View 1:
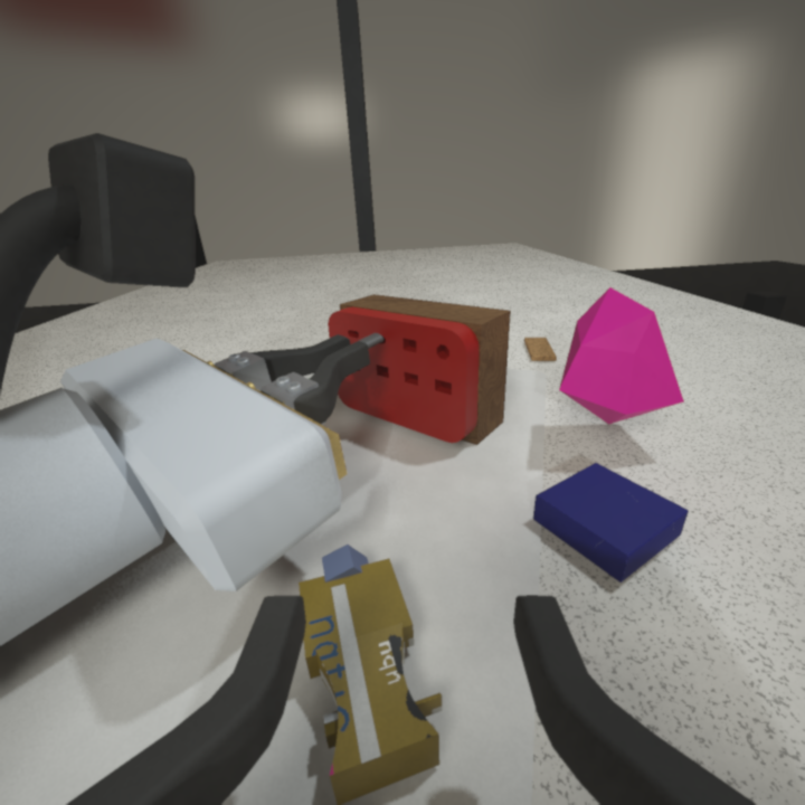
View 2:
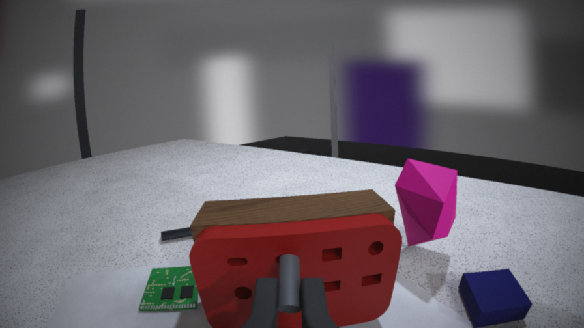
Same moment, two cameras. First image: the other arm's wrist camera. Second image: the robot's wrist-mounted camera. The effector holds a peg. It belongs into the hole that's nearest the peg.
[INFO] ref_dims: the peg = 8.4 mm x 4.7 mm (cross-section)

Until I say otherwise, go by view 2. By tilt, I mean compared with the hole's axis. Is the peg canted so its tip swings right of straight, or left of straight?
Right
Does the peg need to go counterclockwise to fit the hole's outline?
Yes
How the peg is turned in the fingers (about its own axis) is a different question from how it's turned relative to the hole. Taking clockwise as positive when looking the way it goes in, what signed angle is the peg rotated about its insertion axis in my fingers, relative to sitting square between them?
6°
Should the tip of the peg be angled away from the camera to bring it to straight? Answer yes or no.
yes
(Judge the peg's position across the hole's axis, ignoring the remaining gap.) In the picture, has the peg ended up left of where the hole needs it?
No
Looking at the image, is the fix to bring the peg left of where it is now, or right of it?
The fix is to bring it left.
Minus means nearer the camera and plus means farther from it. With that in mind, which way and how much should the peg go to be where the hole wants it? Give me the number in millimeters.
+2 mm
